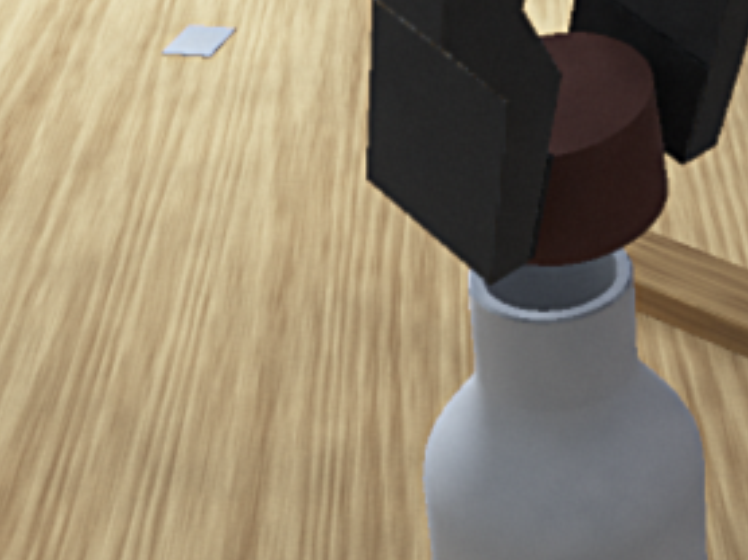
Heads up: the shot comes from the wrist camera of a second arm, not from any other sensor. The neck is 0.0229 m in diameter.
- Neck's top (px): [550, 271]
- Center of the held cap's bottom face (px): [568, 199]
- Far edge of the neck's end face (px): [548, 227]
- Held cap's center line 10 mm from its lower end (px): [556, 139]
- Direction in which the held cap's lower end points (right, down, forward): [0.13, 0.84, 0.52]
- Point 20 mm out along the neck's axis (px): [541, 145]
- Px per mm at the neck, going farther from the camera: 4.1
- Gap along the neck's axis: 13.3 mm
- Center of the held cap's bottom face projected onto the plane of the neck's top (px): [573, 282]
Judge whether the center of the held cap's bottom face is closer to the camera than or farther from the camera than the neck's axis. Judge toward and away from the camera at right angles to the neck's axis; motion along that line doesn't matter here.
Closer
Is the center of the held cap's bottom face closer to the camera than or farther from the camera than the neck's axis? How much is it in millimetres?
Closer, 3.0 mm
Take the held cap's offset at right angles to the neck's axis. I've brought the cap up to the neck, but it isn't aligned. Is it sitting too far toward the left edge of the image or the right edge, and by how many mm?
The right edge, 3.0 mm
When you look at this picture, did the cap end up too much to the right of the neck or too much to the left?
right
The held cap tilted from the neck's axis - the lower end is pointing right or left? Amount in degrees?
Right, 6°
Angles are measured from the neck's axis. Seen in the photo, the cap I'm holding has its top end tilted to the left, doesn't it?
Yes
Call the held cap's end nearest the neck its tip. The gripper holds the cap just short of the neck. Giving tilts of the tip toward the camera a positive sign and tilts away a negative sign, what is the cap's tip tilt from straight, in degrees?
-7°
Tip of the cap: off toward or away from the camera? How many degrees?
Away, 7°
